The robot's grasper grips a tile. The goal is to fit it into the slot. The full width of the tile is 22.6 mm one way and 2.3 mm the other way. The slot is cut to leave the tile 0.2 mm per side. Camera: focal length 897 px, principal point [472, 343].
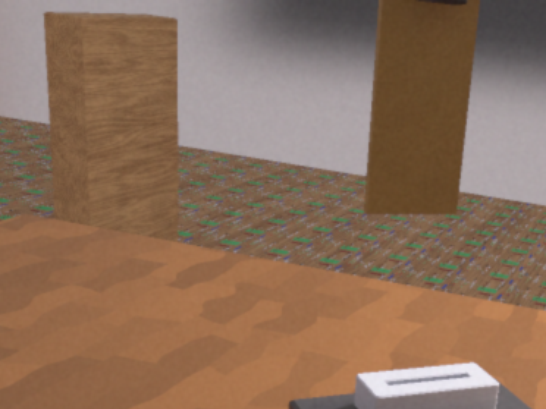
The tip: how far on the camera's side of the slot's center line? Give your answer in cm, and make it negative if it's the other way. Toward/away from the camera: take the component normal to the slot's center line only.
0.4
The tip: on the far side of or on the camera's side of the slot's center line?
Camera's side
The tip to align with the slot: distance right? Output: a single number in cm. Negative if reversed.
0.8
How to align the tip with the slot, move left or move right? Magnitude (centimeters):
Right, 0.8 cm
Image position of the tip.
[411, 213]
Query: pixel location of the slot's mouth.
[428, 378]
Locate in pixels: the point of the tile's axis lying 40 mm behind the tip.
[427, 35]
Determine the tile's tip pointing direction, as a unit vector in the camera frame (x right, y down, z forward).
[-0.11, 0.93, 0.36]
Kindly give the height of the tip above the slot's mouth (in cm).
4.3 cm
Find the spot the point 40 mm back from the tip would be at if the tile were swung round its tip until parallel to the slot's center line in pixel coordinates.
[427, 35]
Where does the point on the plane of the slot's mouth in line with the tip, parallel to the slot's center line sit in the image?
[395, 381]
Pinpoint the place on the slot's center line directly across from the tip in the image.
[445, 213]
